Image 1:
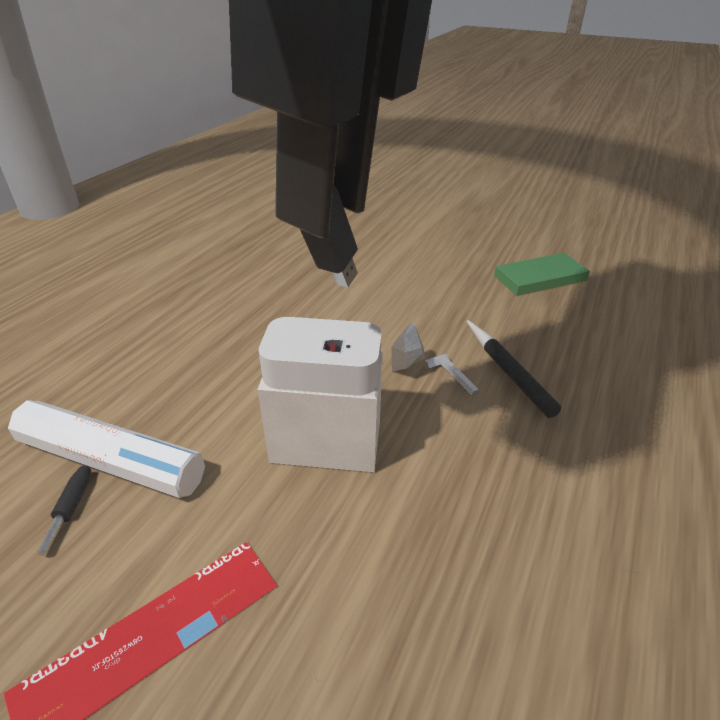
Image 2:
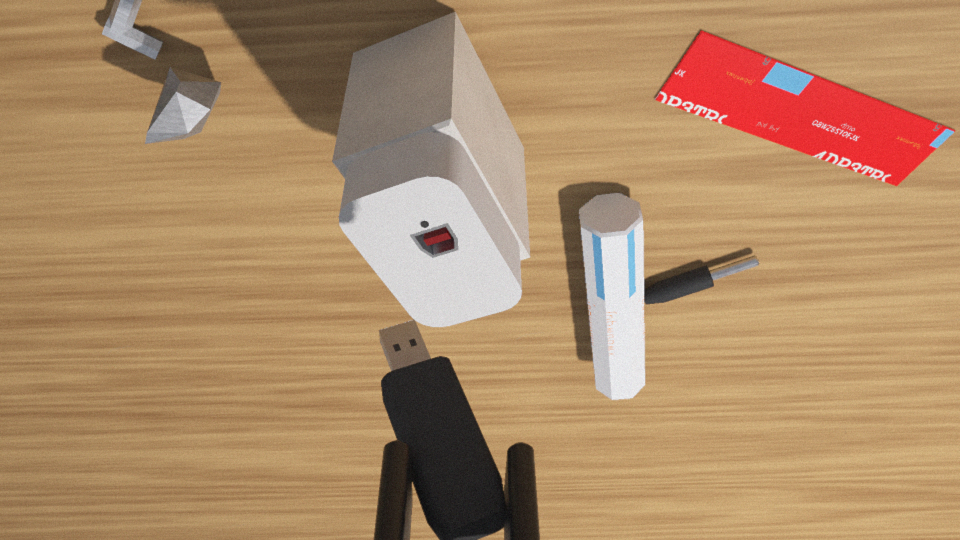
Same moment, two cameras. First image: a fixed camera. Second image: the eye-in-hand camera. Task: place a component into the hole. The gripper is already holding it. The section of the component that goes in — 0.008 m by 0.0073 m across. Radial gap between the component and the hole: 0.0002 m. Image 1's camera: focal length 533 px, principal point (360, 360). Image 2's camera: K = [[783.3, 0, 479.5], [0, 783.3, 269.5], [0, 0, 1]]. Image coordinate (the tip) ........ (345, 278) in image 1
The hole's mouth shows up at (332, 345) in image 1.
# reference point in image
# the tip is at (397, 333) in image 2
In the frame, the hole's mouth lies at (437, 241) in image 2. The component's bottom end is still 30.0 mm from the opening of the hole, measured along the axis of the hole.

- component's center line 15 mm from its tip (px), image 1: (335, 252)
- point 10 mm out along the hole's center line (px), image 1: (332, 326)
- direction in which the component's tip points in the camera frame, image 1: [0.24, 0.54, 0.81]
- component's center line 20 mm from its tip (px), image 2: (428, 411)
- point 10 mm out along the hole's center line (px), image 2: (435, 272)
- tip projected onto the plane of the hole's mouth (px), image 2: (405, 235)
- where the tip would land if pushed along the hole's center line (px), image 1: (346, 338)
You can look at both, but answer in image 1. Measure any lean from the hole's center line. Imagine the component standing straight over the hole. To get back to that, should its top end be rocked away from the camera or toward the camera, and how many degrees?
Away from the camera, 17 degrees.
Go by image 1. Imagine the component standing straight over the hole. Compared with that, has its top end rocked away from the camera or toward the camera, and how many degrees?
Toward the camera, 17 degrees.
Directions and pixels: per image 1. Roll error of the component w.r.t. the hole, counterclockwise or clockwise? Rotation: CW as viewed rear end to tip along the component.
clockwise
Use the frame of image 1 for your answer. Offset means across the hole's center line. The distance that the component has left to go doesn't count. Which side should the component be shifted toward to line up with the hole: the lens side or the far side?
the lens side
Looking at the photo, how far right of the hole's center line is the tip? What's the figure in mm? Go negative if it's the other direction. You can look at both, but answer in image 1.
5.9
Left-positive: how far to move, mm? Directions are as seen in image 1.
5.9 mm
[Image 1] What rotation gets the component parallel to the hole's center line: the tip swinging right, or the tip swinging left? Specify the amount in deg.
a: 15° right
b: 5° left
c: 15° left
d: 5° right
c
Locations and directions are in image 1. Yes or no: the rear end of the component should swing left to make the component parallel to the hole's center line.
no
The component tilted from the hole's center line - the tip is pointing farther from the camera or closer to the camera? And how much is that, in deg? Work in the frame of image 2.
2° closer
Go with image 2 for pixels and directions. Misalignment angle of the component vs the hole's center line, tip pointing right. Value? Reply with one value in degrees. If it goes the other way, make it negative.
-22
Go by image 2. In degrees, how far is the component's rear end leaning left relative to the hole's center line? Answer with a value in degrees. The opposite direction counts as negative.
-22
